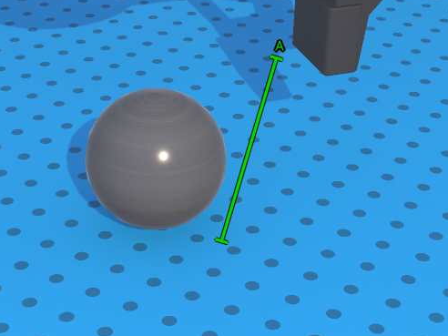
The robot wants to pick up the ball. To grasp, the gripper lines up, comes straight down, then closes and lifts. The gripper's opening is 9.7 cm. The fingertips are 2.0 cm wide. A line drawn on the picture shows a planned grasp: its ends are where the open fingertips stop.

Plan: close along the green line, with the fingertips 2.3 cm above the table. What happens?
A finger catches its edge, and pushes it aside.
